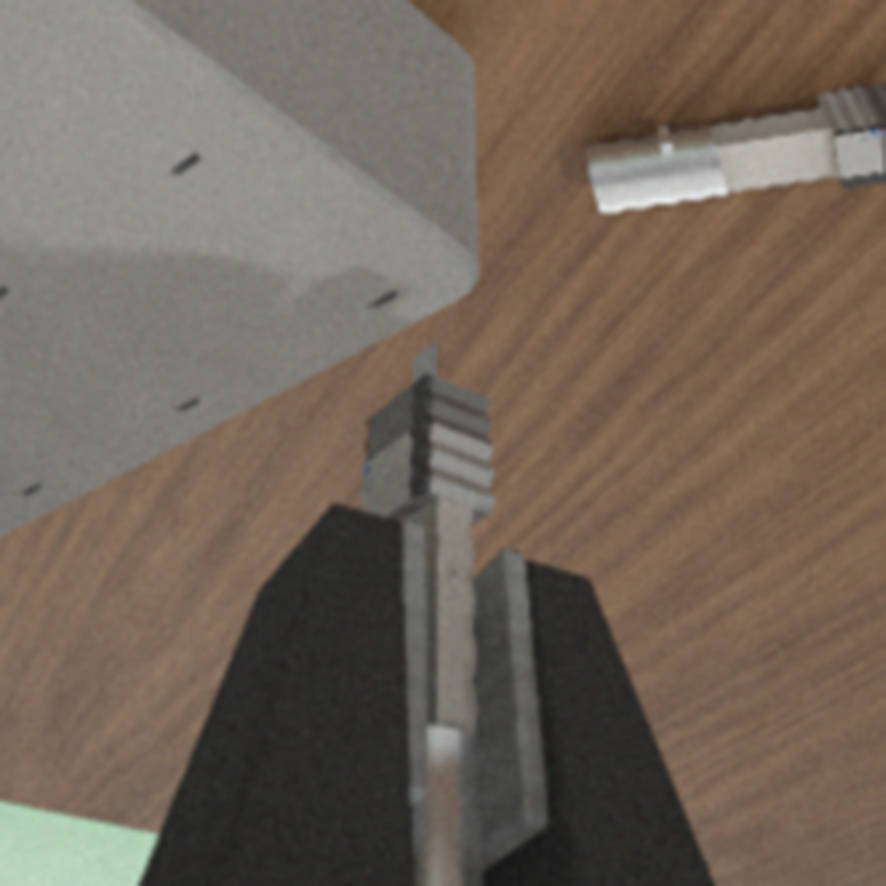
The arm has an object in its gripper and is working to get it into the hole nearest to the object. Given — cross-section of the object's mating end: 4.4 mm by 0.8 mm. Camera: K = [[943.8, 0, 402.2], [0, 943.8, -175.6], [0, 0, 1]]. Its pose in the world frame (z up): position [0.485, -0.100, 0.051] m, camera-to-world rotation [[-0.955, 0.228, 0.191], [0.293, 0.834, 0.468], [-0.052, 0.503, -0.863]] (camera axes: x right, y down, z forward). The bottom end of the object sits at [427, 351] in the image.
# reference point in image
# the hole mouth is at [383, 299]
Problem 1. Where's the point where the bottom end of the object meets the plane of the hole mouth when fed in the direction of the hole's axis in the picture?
[429, 278]

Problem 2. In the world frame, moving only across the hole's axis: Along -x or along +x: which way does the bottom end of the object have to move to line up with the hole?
+x

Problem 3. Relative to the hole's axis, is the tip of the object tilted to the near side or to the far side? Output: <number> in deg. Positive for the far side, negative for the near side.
-1

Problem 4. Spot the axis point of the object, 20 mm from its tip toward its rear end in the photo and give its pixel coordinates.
[423, 574]

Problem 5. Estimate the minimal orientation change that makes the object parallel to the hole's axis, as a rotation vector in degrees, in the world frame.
[1, 0, 0]

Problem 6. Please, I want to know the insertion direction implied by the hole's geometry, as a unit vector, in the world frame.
[0.00, 0.00, -1.00]

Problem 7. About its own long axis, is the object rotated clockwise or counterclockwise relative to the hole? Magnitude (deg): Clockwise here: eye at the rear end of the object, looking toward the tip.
Can't tell exactly from this view: somewhere between 4 degrees clockwise and 32 degrees counterclockwise. I'd look again from closer, or from another side.

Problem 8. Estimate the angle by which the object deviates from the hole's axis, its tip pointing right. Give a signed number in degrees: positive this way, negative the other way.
-1

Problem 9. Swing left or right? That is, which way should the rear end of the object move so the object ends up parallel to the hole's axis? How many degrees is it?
left, 1 degree

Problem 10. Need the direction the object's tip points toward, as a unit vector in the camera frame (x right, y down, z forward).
[0.04, -0.51, 0.86]

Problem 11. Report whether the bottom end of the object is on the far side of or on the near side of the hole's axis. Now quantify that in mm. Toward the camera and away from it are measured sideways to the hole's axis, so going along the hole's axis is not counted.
near side, 4.6 mm

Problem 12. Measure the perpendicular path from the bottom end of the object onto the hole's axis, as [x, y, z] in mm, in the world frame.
[6.4, 2.6, 0.0]

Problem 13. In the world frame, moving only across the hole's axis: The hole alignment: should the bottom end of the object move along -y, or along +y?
+y

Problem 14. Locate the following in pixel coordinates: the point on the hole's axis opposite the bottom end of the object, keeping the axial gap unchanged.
[378, 372]

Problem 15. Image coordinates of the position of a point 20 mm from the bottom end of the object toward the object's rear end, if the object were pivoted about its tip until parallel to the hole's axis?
[421, 572]

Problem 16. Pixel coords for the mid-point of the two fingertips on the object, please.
[422, 574]
